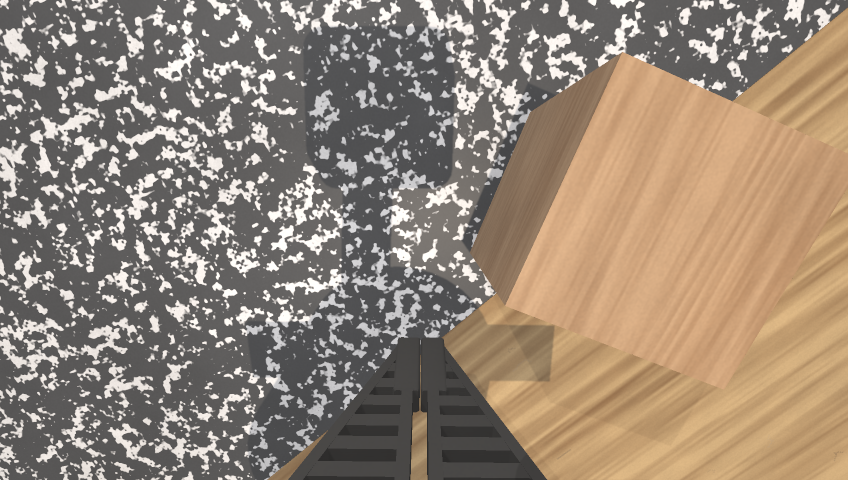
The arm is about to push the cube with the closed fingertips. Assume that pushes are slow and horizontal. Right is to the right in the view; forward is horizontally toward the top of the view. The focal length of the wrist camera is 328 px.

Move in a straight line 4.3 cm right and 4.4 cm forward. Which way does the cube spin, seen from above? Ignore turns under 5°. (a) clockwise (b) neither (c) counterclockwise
a

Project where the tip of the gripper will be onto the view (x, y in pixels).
(555, 221)
